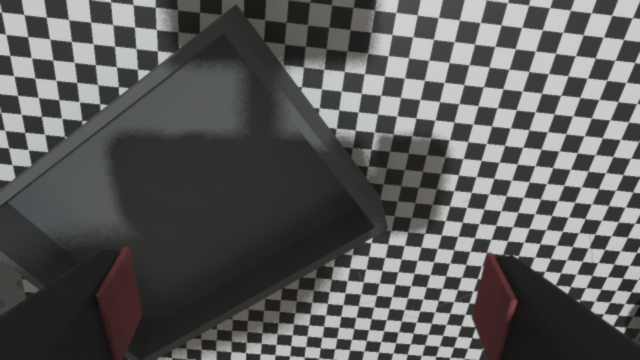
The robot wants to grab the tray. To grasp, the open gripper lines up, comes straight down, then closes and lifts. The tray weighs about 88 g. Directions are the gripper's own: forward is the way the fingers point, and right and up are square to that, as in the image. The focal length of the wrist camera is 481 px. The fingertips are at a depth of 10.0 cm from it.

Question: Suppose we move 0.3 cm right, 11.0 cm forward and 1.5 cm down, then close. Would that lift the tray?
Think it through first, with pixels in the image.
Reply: Open fingertips: (235, 135) and (402, 138)
Their height above the table: 1.2 cm
Way in: clear.
The fingers overlap it by 1.5 cm from their tips.
Width at the pads: 1.7 cm
Once gripped, the pads press on it head-on.
Weight: about 88 g
Center of mass: (184, 204), 7.3 cm horizontally from the middle of where it's gripped
The pads can hold that.
Answer: Yes
